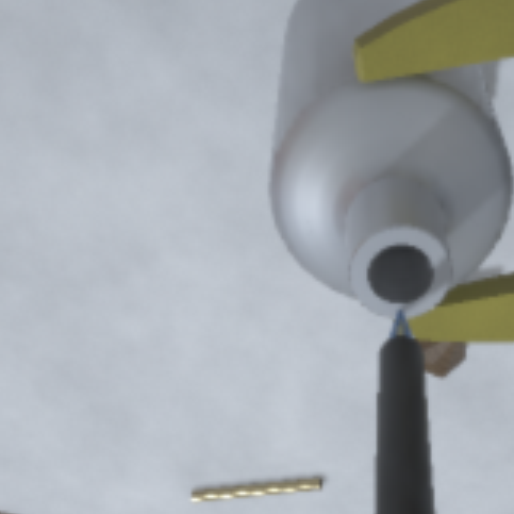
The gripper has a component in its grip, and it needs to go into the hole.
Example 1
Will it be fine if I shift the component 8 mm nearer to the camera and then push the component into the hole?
Not yet. Tilt the component's rear end 10 degrees further from the camera, pivoting on its tip. Then make that move, and slide it straight in.
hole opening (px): x=400, y=274
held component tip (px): x=400, y=312
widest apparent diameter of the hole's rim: 67 px
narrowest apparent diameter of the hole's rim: 59 px
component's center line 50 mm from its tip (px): x=403, y=445
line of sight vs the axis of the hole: 30 degrees
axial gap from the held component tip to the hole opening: 0 mm
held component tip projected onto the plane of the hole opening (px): x=400, y=312
